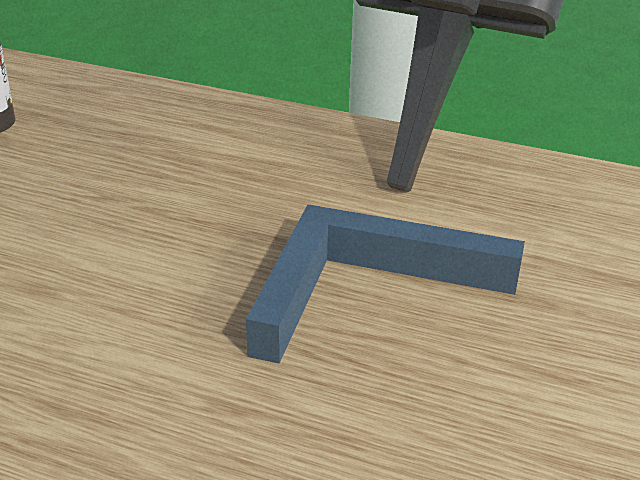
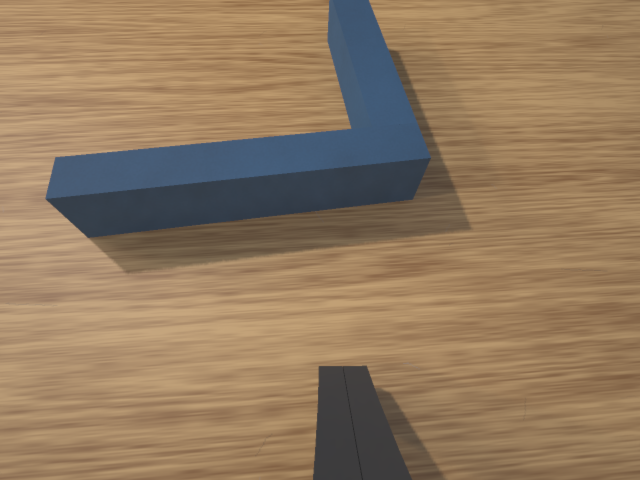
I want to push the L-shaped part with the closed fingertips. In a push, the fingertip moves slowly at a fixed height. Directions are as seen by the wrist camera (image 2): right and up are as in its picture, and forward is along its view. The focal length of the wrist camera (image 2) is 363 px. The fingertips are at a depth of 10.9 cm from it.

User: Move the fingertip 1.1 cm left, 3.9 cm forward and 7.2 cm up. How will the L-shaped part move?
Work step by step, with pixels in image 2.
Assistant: The push goes from (341, 382) to (308, 167).
In image 2, it goes mostly up.
The center of mass is at (304, 130). Projected to the push's height, it's at (304, 144).
The push's line passes through the center of mass.
Pushing up, through the center of mass, slides it with almost no turn.
Answer: It slides along with almost no turn.
